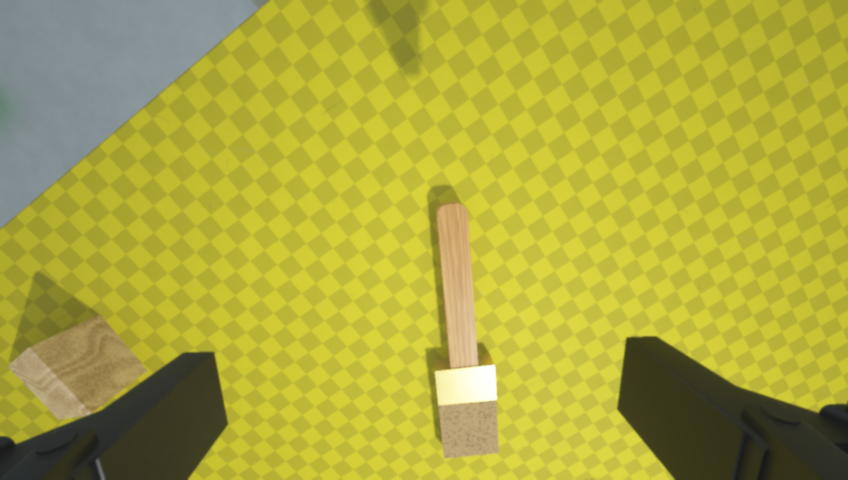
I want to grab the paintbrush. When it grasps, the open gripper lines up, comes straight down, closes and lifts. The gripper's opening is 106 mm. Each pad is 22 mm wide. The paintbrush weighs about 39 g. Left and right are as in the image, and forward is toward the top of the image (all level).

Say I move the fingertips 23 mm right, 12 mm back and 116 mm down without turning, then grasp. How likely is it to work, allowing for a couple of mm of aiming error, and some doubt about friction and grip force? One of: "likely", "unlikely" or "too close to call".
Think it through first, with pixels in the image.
Open fingertips: (371, 279) and (539, 273)
Their height above the table: 7 mm
Way in: clear.
The fingers overlap it by 5 mm from their tips.
Width at the pads: 19 mm
Once gripped, the pads press on it head-on.
Weight: about 39 g
Center of mass: (463, 358), 59 mm horizontally from the middle of where it's gripped
The pads can hold that.
Answer: likely
